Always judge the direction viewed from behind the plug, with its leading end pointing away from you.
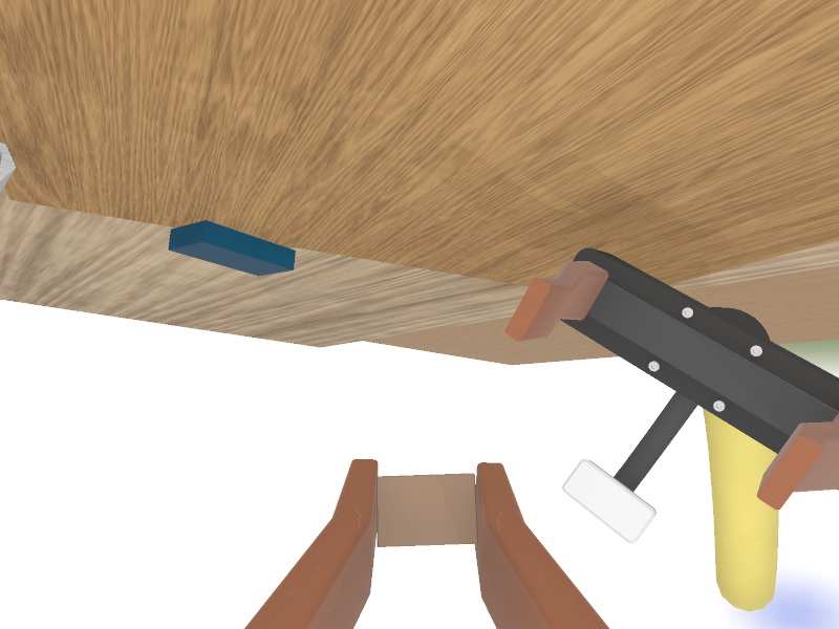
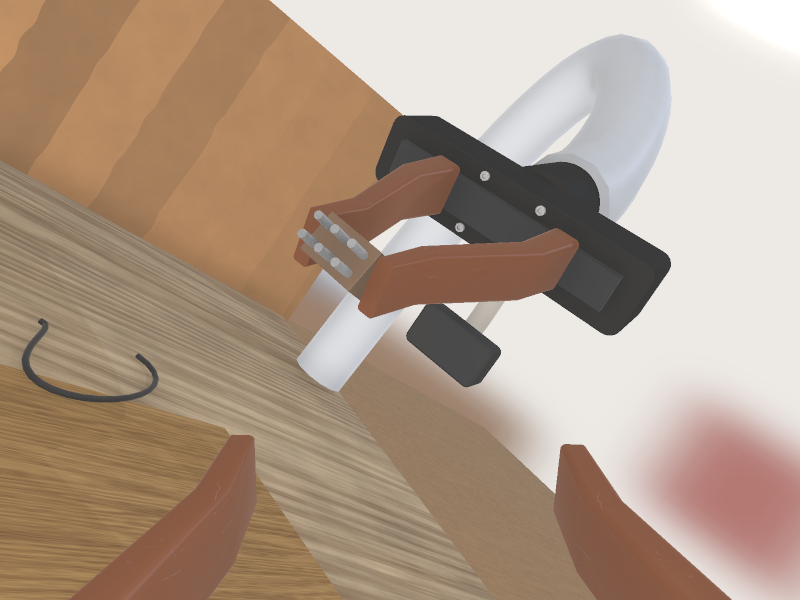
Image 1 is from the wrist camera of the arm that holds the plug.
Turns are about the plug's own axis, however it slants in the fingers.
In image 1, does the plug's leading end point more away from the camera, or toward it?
Away

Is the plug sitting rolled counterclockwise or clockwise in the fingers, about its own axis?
Counterclockwise

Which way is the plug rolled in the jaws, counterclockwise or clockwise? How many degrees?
Counterclockwise, 3°
